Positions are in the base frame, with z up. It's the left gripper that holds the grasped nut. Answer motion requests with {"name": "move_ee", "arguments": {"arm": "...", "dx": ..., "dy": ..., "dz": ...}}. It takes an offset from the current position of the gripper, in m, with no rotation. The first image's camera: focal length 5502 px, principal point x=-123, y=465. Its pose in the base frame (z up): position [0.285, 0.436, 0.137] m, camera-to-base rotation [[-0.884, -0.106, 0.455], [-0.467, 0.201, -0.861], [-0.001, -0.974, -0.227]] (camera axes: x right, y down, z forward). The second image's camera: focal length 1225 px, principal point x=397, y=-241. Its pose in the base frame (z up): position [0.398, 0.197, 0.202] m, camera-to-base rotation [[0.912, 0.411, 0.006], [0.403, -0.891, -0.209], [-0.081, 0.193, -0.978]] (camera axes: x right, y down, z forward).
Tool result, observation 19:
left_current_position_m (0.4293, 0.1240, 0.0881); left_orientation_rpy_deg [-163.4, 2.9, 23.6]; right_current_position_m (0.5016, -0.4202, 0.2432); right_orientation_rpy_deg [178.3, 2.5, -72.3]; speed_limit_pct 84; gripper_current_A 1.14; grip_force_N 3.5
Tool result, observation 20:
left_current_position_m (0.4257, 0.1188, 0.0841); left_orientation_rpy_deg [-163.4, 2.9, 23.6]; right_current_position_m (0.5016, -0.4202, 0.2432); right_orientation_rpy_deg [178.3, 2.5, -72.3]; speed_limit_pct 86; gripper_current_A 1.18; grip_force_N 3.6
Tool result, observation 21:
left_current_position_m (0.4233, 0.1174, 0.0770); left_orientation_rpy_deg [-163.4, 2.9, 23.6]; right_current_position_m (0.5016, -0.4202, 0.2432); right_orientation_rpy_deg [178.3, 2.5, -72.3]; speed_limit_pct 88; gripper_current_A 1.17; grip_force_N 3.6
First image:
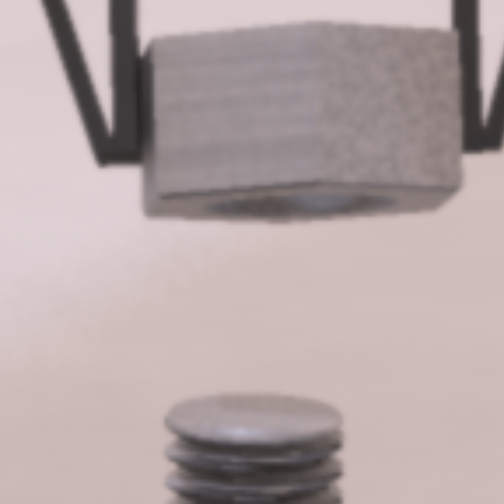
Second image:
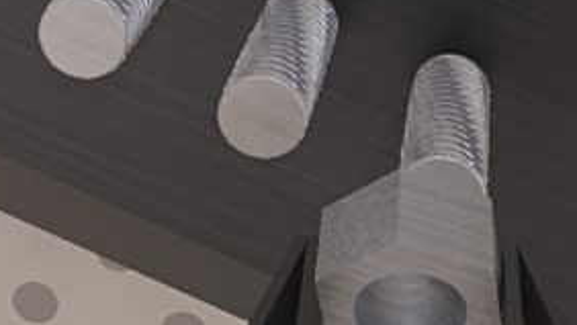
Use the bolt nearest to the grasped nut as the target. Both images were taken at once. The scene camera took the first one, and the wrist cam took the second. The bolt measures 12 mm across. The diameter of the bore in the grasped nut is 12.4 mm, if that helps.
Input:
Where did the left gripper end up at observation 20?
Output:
(0.4257, 0.1188, 0.0841)
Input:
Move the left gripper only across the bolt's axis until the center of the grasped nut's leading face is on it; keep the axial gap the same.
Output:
{"name": "move_ee", "arguments": {"arm": "left", "dx": 0.0040, "dy": -0.0022, "dz": 0.0000}}
